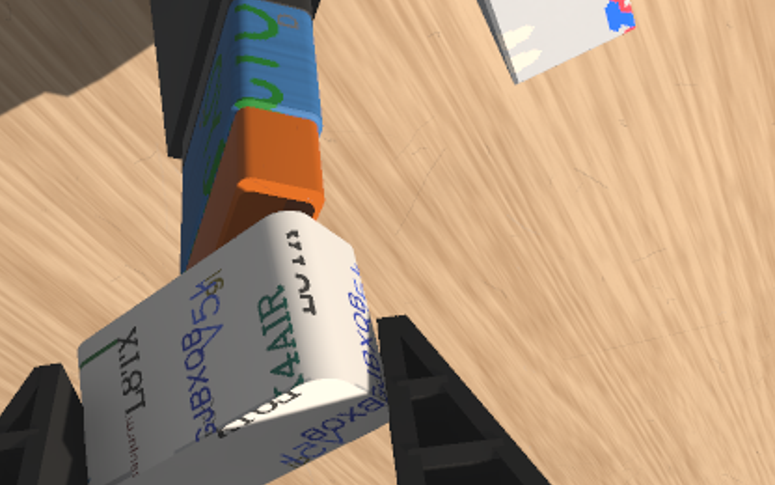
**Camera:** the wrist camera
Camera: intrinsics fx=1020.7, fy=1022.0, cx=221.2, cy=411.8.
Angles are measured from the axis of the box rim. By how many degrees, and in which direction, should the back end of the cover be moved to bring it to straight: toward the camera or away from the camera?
9°, toward the camera
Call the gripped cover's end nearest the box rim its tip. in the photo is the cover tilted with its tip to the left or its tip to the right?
left
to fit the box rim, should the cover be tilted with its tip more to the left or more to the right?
right
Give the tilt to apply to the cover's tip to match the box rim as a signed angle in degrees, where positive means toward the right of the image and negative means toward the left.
+8°
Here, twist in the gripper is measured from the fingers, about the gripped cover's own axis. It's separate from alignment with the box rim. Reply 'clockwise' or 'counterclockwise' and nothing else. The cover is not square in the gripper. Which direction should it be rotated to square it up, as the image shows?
clockwise
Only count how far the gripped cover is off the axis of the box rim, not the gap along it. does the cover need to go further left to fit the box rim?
no
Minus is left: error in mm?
-5 mm
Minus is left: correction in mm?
5 mm
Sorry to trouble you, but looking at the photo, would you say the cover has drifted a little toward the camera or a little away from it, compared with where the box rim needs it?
toward
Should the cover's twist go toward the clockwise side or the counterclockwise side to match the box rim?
counterclockwise
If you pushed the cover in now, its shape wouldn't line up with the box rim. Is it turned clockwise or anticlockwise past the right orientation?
It's turned clockwise past it.
